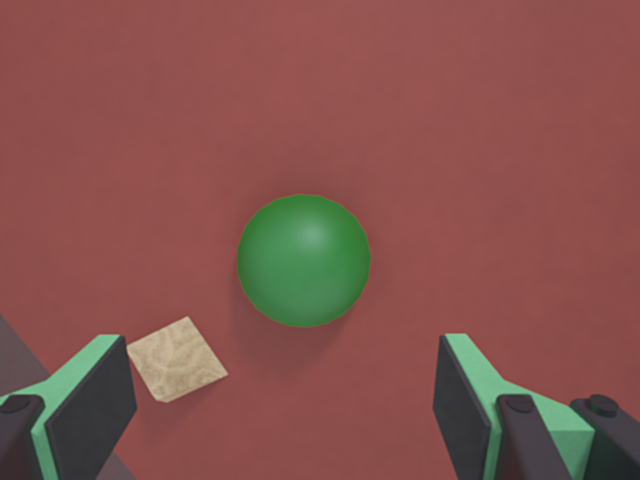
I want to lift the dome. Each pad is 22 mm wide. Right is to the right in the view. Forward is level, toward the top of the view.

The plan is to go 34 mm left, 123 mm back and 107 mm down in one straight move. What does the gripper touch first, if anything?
Nothing
